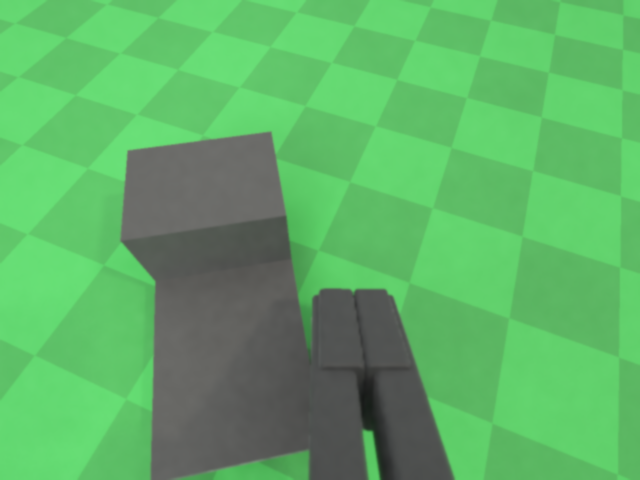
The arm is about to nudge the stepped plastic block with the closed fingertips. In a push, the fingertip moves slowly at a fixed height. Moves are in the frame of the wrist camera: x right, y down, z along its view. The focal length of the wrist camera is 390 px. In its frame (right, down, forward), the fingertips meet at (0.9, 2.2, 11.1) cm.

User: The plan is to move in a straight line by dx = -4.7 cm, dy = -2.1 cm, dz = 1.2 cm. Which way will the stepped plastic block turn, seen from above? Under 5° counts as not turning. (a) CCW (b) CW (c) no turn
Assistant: c

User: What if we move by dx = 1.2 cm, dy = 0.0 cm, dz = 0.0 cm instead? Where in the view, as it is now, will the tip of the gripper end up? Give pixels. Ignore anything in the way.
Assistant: (395, 316)

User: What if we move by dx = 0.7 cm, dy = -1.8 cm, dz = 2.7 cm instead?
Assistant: (365, 251)

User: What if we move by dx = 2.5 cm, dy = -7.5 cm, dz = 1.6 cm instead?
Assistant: (424, 77)

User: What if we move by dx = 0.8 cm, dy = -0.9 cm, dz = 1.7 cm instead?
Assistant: (373, 280)
